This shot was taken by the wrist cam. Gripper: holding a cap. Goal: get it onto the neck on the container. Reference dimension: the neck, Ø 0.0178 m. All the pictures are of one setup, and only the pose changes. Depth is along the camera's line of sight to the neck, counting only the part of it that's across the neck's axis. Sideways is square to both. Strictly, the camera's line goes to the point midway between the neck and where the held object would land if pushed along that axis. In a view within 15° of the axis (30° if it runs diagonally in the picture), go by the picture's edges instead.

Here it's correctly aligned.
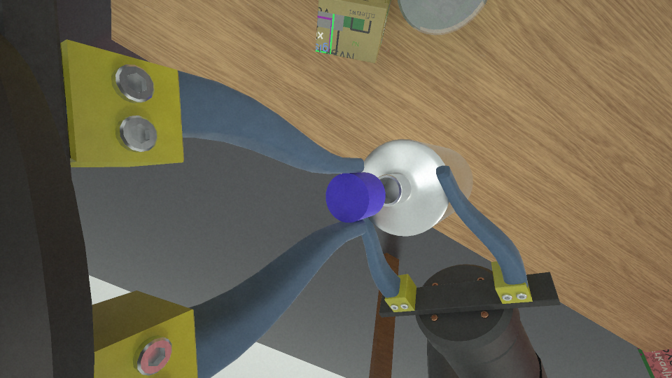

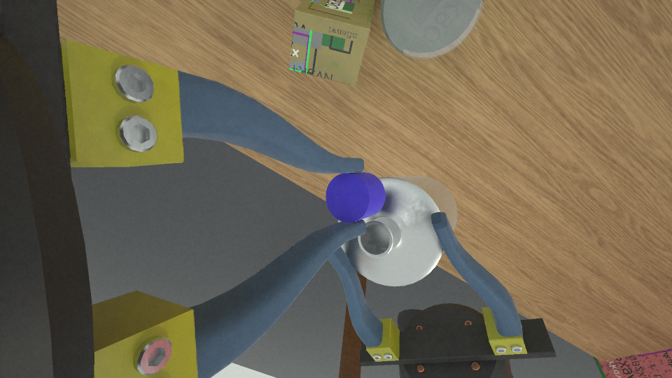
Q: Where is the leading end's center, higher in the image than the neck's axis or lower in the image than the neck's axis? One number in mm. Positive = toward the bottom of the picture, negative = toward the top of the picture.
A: -22

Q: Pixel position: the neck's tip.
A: (374, 239)

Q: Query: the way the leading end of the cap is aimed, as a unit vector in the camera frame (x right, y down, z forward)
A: [0.52, -0.07, 0.85]

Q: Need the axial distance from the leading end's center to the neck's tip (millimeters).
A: 1 mm

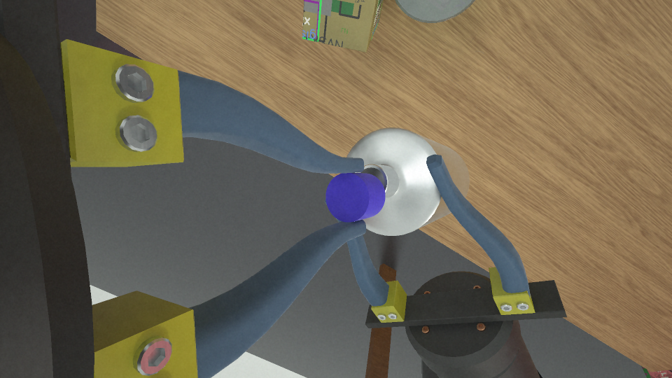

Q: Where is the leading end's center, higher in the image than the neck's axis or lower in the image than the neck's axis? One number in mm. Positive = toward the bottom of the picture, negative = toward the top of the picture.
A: 6

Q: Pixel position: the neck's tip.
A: (370, 182)

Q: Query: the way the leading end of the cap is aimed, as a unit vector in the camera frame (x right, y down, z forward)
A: [0.52, -0.03, 0.85]

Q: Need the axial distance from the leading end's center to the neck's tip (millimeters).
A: 5 mm
